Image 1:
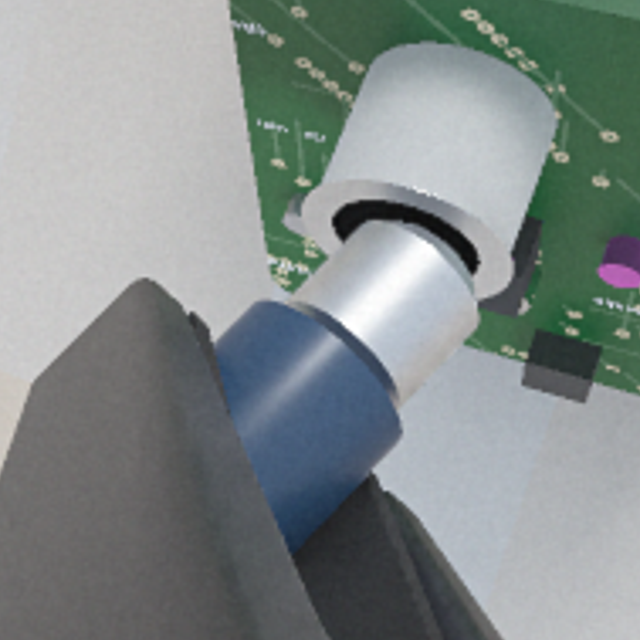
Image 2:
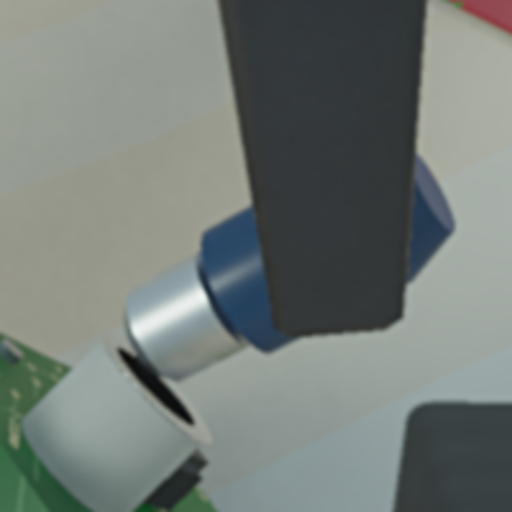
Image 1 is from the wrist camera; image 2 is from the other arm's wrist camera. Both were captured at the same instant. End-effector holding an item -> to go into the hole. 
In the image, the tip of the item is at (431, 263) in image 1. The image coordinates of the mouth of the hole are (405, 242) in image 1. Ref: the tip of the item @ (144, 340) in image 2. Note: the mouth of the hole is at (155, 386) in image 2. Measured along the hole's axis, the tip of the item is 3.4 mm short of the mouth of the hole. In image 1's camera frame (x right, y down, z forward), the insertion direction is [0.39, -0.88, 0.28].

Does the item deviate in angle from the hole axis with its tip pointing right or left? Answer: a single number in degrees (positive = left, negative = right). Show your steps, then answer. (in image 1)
Tip at (431, 263)
20 mm back along its center line: (275, 423)
If it were straight, that would be at (352, 468)
The difference has a component of 87.9 px left
At about 12.21 px/mm, that's 87.9 / 12.21 = 7.2 mm
Its rear end leans asin(7.2 / 20) = 21° that way, so its tip points right
So: -21
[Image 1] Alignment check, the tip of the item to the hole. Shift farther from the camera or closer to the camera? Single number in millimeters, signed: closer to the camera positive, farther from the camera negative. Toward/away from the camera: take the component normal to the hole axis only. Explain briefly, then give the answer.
Image 1: tip at (431, 263), hole at (405, 242)
Image 2: tip at (144, 340), hole at (155, 386)
Let g be the gap along the axis, d the offset away from image 1's camera, and s the offset to the right in image 1
s ≈ 2.8 mm
In image 1 it looks 0.9 mm out along the axis: 0.89 g + 0.46 d = 0.9
In image 2 it looks -5.0 mm across the axis (right is positive): 0.63 d - 0.78 s = -5.0
Solving: g = 3.3 mm, d = -4.5 mm
So: -4.5
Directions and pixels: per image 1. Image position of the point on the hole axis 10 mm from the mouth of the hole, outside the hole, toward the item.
(367, 339)
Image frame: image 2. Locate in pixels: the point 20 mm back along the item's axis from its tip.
(281, 268)
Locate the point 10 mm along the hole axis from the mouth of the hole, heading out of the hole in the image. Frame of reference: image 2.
(212, 330)
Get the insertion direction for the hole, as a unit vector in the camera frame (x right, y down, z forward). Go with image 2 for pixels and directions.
[-0.69, 0.71, 0.15]
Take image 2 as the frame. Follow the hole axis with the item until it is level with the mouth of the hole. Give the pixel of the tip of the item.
(125, 359)
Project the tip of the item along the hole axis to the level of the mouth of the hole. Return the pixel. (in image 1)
(444, 230)
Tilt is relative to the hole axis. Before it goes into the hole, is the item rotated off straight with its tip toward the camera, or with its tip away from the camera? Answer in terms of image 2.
It's rotated with its tip away from the camera.
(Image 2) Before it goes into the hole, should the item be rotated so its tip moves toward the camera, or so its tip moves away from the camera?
It should be rotated so its tip moves toward the camera.
